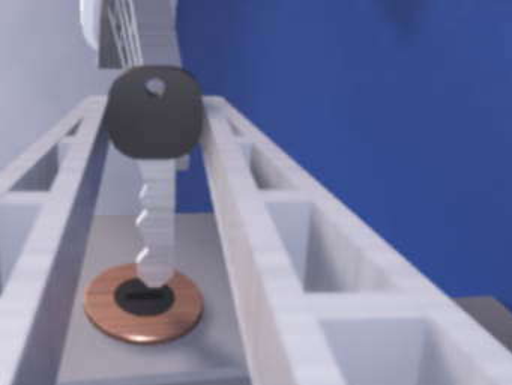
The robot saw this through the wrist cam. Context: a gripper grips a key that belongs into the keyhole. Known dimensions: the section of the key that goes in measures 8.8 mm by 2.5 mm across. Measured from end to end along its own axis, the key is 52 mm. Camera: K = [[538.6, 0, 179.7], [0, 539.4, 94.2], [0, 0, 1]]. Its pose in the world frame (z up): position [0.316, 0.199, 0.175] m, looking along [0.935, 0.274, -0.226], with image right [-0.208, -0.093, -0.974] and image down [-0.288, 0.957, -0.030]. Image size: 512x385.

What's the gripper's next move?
Swing the key's rear end 5 deg right, pivoting on its tip. Turn it 10 deg counterclockwise, as seen from its rear end. Move the key 2.2 mm left and 1.4 mm away from the camera. Then push it straight in.

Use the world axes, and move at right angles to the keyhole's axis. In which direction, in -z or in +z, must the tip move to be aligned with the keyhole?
+z

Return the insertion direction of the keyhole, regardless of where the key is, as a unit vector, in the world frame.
[0.00, 1.00, 0.00]

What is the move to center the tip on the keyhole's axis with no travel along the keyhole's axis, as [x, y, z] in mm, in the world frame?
[1.8, 0.0, 1.8]
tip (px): [154, 283]
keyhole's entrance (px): [144, 296]
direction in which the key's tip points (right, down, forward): [-0.01, 0.97, 0.26]
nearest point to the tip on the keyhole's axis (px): [145, 279]
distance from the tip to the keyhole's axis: 2.6 mm
